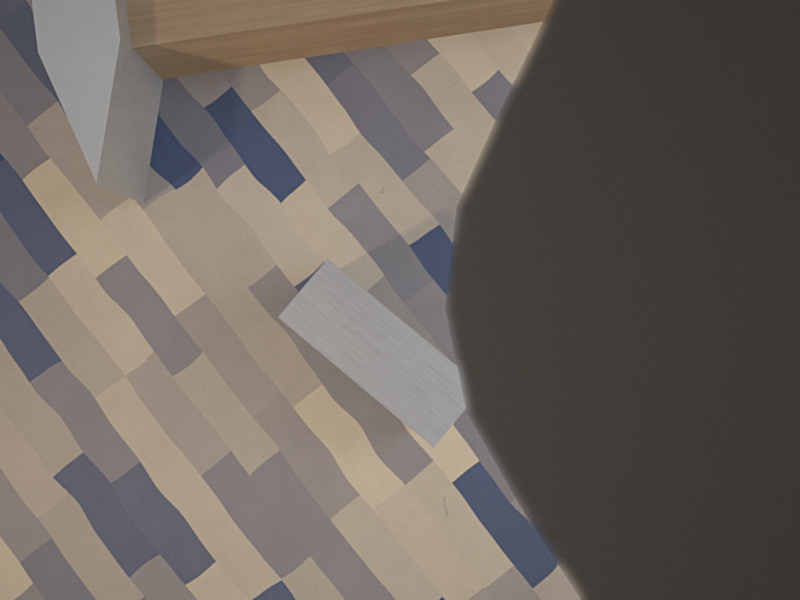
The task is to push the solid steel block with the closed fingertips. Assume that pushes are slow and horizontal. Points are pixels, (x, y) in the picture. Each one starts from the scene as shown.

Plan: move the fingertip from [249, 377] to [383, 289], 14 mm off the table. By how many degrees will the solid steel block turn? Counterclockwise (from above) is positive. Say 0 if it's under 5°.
-51

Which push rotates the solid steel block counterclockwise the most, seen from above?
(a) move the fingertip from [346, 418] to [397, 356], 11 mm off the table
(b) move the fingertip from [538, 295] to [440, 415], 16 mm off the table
(a)

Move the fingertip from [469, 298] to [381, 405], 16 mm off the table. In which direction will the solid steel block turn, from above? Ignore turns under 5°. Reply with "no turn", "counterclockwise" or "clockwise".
clockwise

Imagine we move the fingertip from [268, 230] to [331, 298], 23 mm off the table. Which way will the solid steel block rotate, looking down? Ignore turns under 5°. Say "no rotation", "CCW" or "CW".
no rotation

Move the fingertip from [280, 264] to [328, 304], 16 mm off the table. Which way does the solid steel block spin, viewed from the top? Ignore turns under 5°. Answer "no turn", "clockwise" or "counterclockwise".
no turn

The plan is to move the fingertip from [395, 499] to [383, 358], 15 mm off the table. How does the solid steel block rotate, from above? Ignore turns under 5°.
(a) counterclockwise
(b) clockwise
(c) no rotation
a

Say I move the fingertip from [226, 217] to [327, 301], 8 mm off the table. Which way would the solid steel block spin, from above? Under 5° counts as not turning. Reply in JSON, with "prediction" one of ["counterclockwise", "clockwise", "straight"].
{"prediction": "straight"}

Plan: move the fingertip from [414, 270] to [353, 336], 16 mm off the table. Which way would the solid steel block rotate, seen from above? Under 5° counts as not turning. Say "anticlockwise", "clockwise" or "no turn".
anticlockwise

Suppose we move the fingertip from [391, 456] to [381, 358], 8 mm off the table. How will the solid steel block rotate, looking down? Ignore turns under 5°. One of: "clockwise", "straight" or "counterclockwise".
counterclockwise

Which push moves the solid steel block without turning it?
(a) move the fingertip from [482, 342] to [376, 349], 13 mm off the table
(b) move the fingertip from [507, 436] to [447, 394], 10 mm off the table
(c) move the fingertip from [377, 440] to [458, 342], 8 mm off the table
(b)

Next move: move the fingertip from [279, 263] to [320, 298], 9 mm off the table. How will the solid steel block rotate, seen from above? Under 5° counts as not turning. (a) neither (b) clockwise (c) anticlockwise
a
